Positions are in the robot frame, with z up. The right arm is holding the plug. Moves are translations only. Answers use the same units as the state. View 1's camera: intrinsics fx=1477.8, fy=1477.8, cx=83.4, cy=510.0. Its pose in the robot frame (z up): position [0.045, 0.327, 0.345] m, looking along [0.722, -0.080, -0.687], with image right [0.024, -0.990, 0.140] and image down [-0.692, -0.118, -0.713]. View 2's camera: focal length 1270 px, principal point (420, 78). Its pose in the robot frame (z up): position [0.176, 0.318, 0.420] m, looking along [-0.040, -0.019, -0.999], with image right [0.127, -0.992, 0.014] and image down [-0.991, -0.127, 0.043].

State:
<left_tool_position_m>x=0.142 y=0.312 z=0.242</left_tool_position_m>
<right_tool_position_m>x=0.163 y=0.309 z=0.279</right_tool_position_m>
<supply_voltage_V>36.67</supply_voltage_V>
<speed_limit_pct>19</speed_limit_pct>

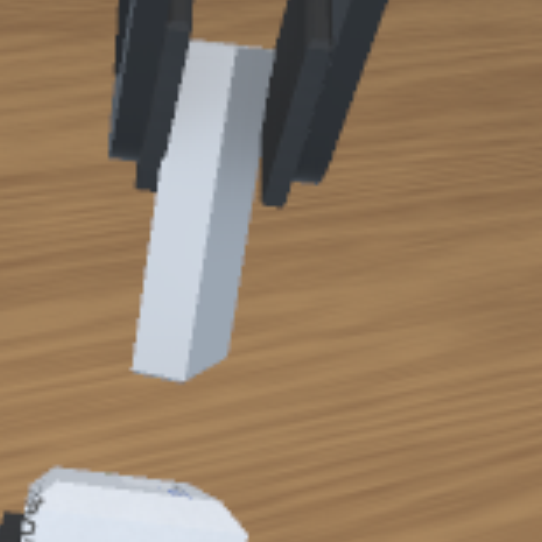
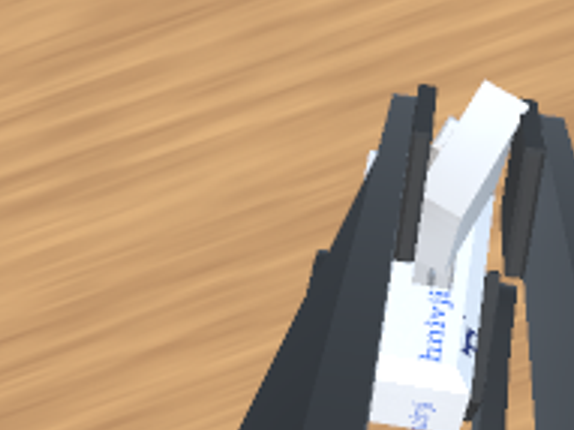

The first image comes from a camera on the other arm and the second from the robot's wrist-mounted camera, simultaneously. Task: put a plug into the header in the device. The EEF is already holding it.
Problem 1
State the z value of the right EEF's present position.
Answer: 0.279
